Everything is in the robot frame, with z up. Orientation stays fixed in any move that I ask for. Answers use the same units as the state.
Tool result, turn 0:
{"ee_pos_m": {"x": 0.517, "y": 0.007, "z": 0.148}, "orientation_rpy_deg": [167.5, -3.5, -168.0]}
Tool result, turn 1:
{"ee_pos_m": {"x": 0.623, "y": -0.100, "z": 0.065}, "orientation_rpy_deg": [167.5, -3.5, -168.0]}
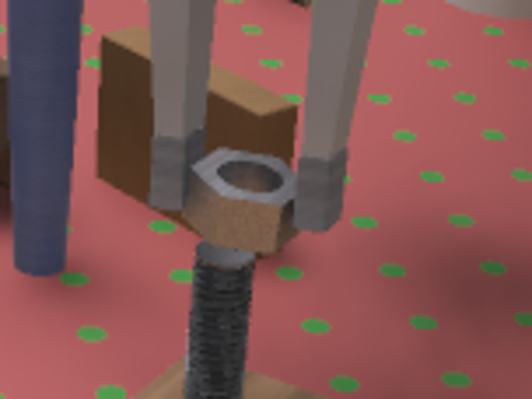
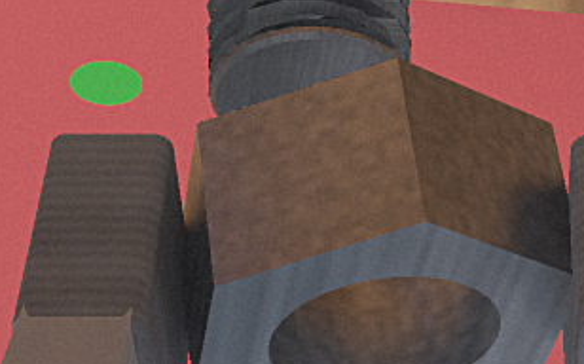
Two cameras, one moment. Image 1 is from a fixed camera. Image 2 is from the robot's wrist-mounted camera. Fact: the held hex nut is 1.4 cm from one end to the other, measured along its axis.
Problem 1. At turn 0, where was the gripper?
{"x": 0.517, "y": 0.007, "z": 0.148}
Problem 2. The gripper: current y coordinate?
-0.100 m
